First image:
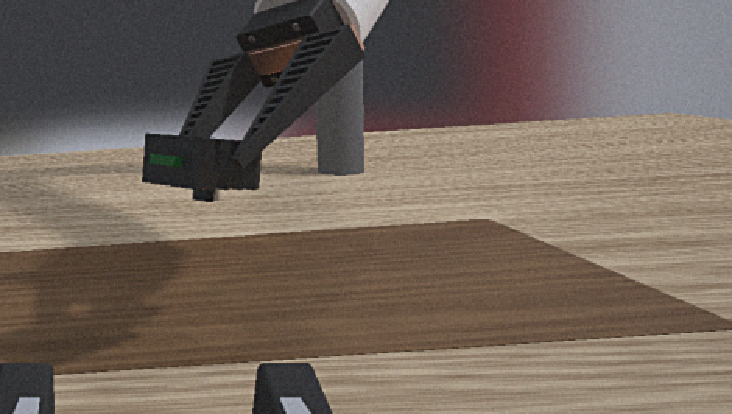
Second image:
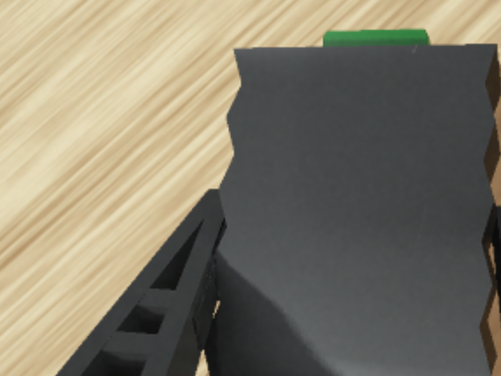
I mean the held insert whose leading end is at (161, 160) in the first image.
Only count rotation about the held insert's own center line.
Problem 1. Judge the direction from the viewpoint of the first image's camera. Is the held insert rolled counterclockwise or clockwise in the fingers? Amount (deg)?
clockwise, 10°
